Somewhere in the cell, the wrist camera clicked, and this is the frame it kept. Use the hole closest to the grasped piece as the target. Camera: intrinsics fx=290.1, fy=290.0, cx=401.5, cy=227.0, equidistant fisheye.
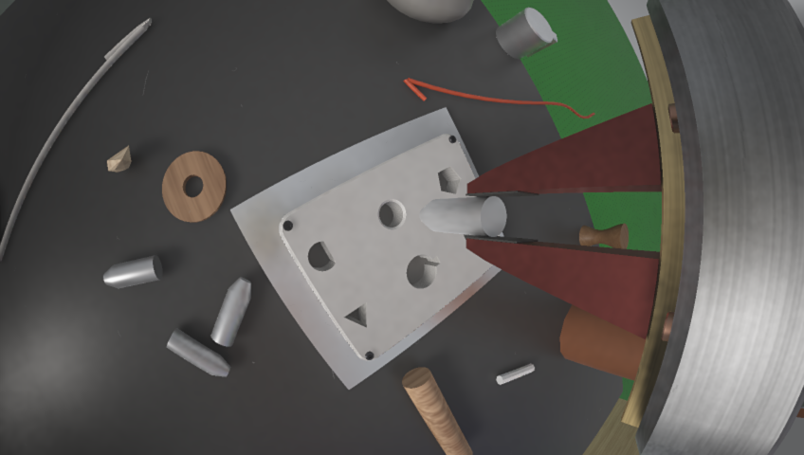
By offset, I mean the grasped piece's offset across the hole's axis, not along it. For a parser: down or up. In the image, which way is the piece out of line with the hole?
down
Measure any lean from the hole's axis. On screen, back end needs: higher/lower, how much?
Higher, 3.7°
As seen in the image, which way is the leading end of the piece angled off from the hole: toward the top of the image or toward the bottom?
top
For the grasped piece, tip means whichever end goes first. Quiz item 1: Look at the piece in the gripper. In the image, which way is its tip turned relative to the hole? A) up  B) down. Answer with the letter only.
A
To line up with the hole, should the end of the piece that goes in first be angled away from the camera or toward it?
away
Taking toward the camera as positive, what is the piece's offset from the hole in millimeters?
1 mm
